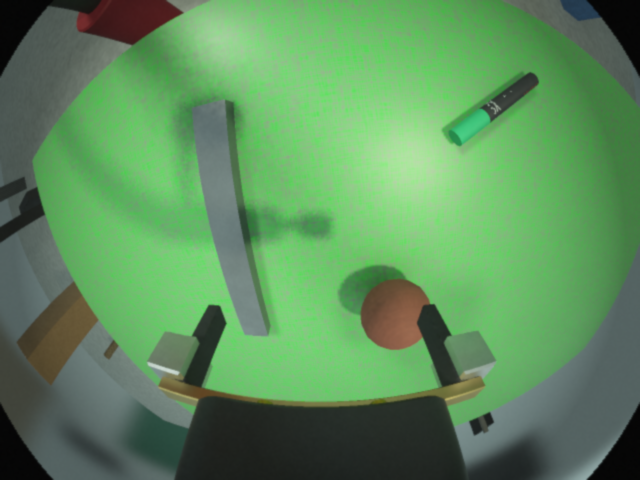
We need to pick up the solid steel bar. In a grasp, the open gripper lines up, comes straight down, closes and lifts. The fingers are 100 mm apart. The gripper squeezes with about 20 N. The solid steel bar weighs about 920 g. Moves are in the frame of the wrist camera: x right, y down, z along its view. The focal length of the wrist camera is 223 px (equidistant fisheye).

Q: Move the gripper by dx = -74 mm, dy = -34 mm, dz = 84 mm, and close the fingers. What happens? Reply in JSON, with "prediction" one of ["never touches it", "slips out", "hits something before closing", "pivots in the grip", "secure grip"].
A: {"prediction": "secure grip"}
